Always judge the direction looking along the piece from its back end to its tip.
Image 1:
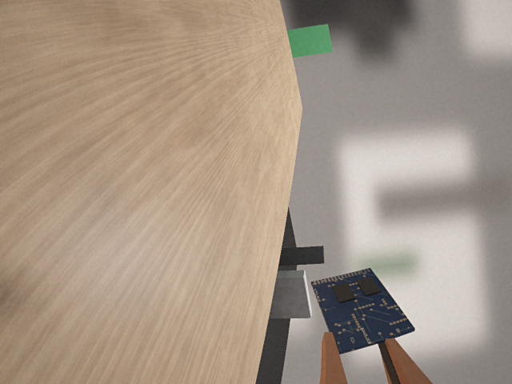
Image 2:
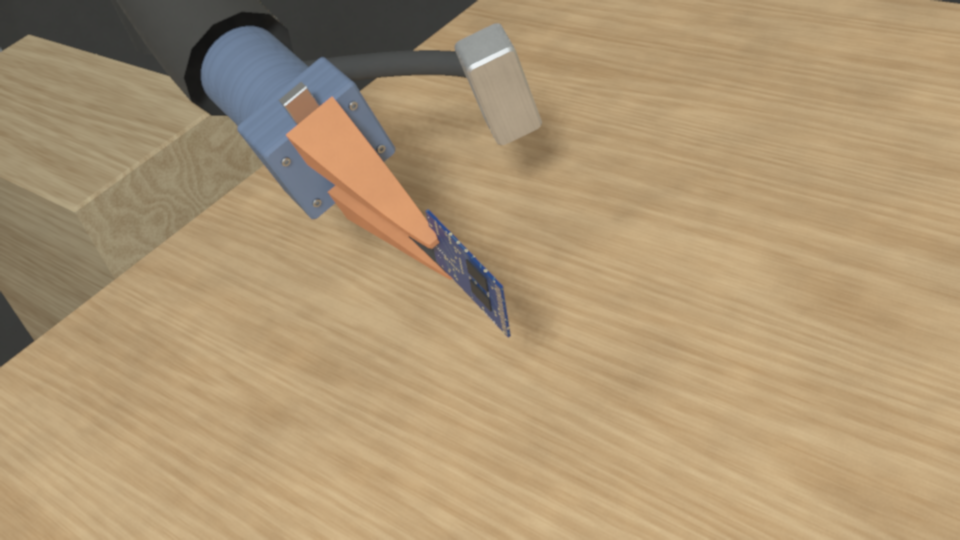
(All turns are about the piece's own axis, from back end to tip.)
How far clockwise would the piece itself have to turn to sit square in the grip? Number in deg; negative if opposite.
+12

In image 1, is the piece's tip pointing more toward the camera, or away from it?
away
